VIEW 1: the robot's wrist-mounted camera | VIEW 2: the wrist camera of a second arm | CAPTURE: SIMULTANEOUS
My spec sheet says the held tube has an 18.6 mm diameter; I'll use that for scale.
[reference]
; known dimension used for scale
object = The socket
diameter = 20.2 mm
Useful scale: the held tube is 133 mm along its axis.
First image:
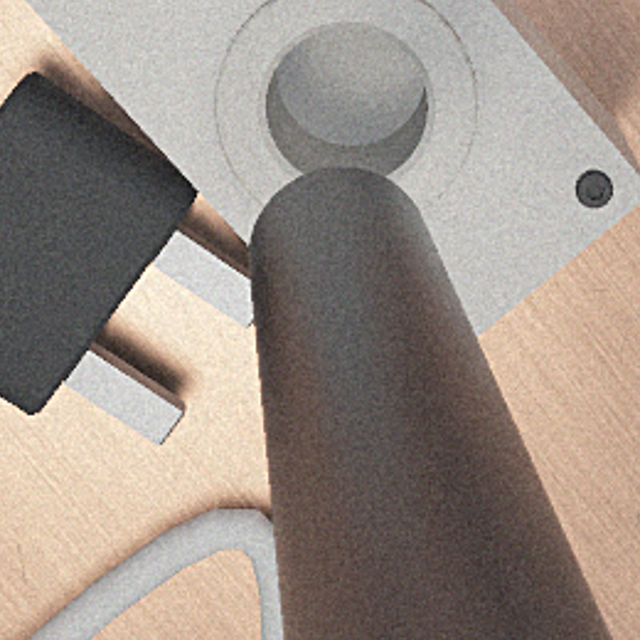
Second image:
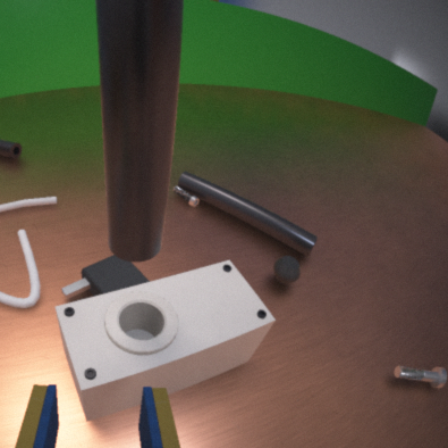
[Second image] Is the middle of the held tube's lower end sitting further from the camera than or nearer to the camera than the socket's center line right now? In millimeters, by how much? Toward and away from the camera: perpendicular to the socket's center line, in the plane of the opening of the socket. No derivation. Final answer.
0.9 mm further

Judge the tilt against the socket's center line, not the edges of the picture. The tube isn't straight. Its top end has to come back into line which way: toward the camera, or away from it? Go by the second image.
away

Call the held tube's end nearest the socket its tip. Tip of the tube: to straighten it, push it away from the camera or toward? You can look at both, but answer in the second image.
Toward

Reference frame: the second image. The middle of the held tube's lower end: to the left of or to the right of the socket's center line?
Left

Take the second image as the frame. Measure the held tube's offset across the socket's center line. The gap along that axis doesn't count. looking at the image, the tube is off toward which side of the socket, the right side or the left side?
the left side

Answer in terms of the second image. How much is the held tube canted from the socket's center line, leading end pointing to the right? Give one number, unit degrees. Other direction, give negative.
1

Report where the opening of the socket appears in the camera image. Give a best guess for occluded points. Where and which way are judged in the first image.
(346, 109)

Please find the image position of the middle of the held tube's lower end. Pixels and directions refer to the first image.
(339, 254)

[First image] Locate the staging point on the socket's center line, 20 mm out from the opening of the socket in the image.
(341, 146)

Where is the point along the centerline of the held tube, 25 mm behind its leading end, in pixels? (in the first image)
(360, 333)

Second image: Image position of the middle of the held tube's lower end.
(134, 241)

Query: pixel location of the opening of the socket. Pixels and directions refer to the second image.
(142, 319)

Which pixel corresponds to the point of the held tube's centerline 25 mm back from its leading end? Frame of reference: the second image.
(137, 181)

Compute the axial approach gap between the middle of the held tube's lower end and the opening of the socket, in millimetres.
42.7

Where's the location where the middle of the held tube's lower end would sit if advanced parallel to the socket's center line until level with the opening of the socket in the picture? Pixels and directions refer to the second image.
(128, 315)

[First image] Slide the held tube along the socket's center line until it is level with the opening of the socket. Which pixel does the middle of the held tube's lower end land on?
(350, 156)

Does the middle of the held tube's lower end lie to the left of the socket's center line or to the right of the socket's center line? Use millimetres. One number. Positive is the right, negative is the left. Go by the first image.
0.3
